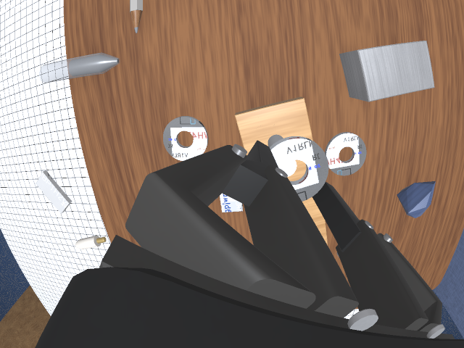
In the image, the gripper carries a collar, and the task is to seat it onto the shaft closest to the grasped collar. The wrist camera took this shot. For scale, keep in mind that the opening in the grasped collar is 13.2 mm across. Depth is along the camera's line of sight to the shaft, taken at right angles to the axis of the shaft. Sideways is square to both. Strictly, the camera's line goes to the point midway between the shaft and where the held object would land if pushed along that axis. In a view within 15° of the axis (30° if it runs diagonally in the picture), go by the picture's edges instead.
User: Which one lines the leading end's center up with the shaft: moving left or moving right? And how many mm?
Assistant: Left, 3.2 mm
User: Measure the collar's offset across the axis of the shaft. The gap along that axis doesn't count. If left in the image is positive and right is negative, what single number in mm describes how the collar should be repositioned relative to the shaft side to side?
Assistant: +3.2 mm
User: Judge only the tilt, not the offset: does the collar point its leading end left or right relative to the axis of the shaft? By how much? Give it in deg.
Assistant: Left, 3 degrees
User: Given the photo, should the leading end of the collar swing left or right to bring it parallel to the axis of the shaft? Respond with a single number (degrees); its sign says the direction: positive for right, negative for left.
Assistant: 3
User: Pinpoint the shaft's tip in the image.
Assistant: [285, 166]
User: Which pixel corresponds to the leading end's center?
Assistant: [293, 169]
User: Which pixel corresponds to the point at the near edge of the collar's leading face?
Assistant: [281, 139]
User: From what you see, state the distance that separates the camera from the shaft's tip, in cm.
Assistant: 13.1 cm
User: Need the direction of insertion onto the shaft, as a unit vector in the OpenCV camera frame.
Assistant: [0.06, -0.37, 0.93]
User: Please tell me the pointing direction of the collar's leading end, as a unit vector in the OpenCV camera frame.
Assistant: [-0.01, -0.42, 0.91]
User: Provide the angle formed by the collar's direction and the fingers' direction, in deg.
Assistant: 0 degrees
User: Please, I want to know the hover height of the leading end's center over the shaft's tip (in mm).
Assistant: 5.2 mm
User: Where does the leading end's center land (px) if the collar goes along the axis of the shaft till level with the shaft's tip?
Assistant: [291, 165]
